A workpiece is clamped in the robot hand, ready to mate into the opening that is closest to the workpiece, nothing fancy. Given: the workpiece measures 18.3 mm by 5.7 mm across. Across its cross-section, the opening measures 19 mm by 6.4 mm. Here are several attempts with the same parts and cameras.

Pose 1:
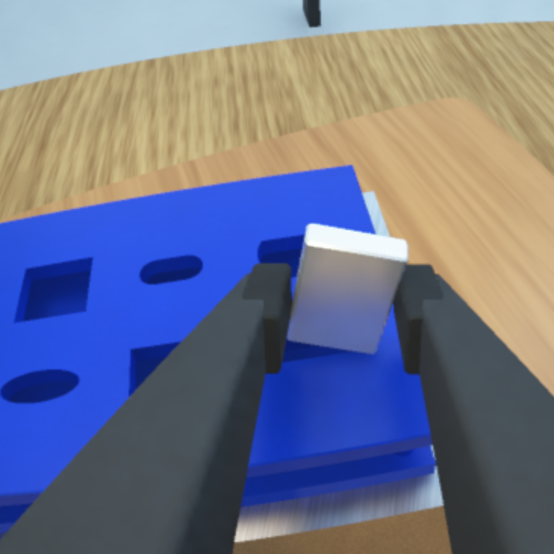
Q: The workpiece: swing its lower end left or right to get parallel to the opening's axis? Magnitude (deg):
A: 13° right
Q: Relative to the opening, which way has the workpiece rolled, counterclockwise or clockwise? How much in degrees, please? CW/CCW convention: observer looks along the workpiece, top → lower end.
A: 13° clockwise
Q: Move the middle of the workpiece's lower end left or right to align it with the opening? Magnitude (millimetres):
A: 3.8 mm left
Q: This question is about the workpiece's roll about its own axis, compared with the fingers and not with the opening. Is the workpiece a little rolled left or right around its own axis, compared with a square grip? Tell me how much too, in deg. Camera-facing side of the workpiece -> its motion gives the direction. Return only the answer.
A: 3° left
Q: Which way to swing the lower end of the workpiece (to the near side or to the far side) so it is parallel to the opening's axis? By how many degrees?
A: 1° to the far side
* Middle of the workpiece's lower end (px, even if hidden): (331, 338)
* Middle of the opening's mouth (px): (313, 345)
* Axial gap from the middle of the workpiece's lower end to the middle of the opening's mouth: 2.1 mm

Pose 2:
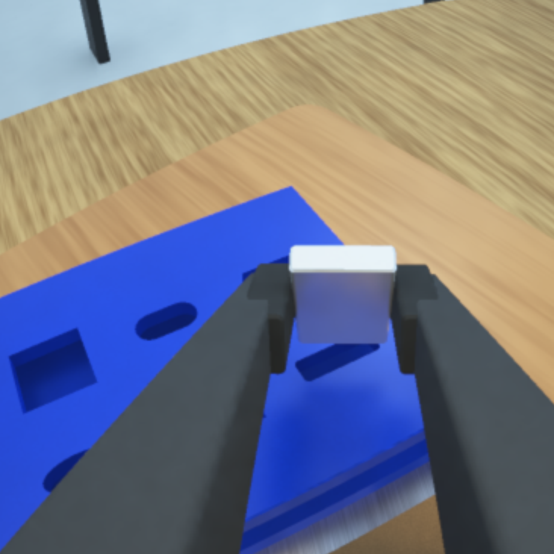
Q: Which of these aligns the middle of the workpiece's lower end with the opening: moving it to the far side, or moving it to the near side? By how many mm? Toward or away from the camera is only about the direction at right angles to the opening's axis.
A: 2.0 mm to the far side
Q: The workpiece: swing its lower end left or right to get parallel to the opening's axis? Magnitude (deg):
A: 0°
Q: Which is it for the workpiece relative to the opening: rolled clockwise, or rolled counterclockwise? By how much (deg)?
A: 31° clockwise
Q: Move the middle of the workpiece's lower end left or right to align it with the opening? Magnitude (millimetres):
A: 1.1 mm left
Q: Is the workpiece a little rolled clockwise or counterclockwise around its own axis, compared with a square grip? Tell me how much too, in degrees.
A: 0°
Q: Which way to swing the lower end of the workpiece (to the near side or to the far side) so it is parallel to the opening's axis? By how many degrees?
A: 11° to the near side
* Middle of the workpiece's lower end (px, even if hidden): (342, 332)
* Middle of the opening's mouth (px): (337, 355)
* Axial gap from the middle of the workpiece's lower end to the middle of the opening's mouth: 10.2 mm

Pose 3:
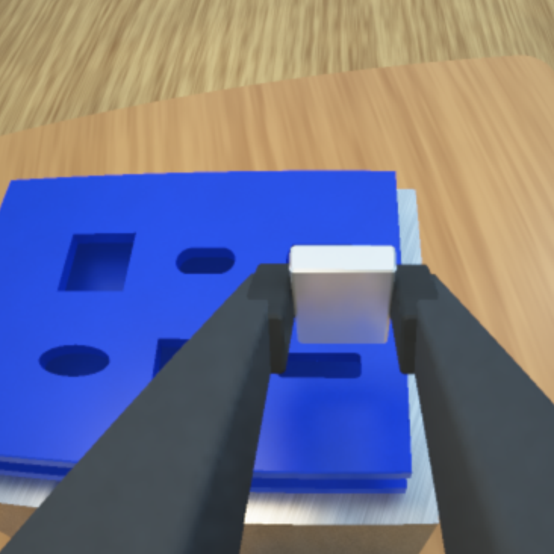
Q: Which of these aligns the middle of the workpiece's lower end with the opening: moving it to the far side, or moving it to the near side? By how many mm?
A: 0.5 mm to the far side
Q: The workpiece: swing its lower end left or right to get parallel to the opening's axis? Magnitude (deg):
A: 0°
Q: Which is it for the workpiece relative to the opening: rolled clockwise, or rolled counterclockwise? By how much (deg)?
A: 0°
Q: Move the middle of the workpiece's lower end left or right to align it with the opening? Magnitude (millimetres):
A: 5.2 mm left
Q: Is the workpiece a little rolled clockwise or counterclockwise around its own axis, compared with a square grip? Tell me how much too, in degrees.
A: 0°
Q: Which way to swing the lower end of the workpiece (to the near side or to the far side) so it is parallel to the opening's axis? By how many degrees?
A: 0°
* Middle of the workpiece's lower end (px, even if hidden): (342, 332)
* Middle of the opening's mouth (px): (319, 365)
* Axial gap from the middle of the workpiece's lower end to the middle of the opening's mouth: 15.9 mm
